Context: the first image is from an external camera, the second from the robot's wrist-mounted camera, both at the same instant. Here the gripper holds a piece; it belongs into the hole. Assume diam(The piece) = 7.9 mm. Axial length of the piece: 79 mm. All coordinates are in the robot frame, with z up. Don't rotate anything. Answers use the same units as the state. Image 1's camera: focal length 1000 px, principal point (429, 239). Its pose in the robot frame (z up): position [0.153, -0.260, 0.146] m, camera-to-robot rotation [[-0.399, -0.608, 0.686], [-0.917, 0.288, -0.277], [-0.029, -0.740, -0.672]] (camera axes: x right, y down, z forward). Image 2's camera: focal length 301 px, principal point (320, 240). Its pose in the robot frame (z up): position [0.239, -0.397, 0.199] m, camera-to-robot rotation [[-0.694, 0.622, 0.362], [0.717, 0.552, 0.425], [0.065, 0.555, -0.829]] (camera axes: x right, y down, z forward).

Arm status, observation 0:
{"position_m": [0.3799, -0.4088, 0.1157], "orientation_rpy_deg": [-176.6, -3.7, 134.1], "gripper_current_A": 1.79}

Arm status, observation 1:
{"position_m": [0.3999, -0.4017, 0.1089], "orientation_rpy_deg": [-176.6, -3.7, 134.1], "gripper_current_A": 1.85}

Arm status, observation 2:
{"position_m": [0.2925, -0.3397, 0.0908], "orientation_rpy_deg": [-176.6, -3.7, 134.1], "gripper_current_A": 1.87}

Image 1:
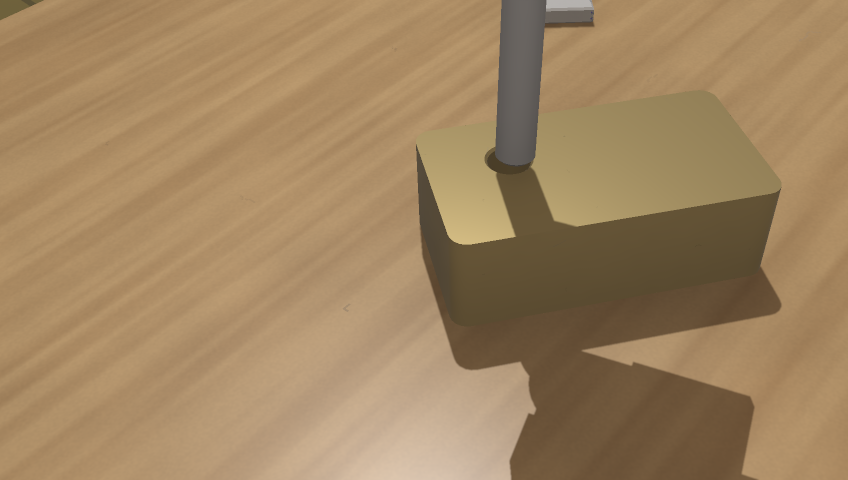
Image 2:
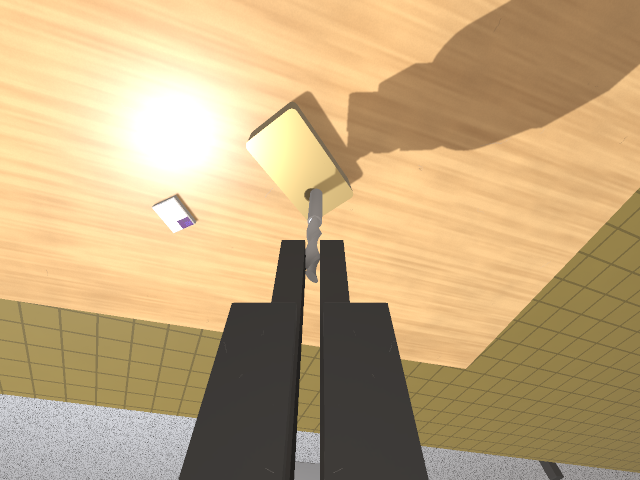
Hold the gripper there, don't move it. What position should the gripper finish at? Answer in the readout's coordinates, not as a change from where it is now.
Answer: [0.2925, -0.3397, 0.0908]

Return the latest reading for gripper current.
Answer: 1.87 A

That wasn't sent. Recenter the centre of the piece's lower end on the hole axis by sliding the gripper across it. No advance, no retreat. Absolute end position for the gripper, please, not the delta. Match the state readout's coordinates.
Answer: [0.2961, -0.3403, 0.0908]
